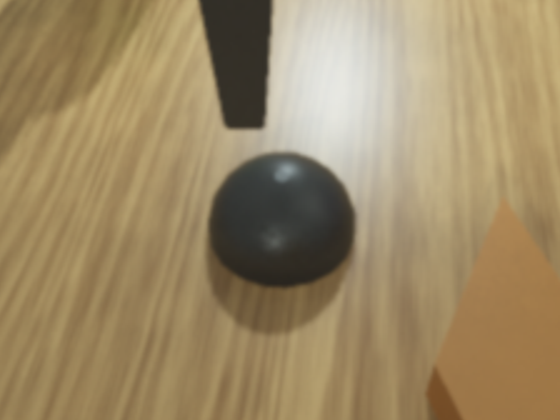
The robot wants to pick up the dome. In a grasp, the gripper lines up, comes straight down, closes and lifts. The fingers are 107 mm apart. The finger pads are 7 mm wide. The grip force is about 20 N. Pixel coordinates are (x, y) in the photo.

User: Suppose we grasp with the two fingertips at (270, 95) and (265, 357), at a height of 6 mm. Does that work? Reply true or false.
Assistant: true
